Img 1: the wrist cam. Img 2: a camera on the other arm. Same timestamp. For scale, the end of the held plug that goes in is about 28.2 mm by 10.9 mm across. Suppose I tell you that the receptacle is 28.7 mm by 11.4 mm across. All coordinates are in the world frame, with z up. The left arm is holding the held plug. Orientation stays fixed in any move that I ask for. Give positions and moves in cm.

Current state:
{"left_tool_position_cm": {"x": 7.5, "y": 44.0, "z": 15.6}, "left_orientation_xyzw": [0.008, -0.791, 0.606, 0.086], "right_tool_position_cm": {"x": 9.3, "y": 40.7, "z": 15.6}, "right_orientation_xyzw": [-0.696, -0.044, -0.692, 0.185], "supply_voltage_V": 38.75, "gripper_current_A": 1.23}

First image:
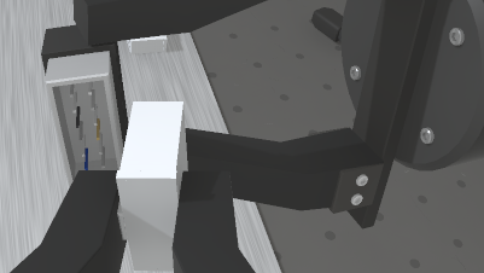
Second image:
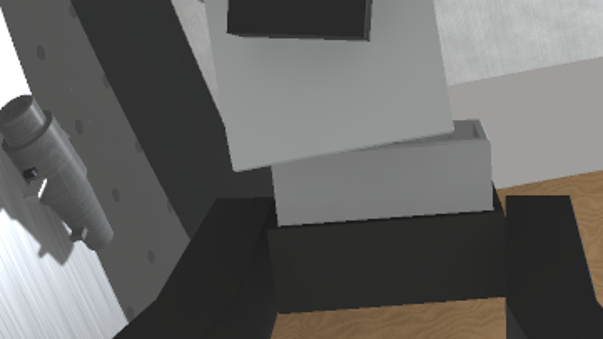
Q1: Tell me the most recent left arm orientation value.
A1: [0.008, -0.791, 0.606, 0.086]

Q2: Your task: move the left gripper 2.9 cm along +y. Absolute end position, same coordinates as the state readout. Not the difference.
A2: {"x": 7.5, "y": 46.9, "z": 15.6}
